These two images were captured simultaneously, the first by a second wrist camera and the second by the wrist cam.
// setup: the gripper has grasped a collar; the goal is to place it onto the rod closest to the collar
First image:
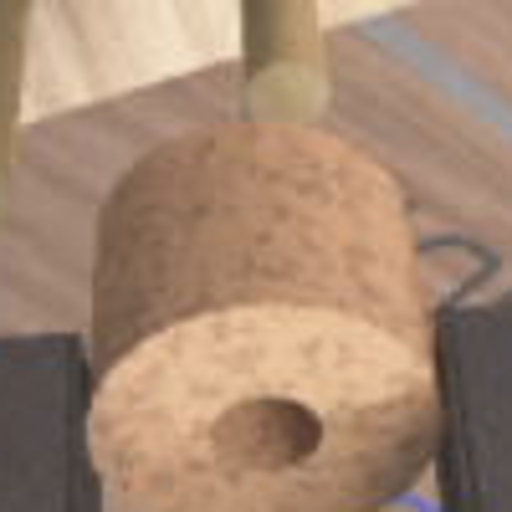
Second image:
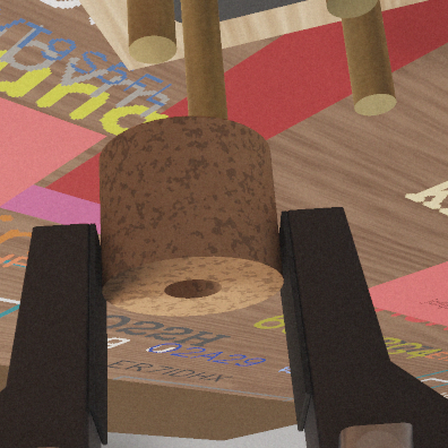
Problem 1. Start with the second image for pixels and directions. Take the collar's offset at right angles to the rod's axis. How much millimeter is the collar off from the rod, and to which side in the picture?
3 mm to the right
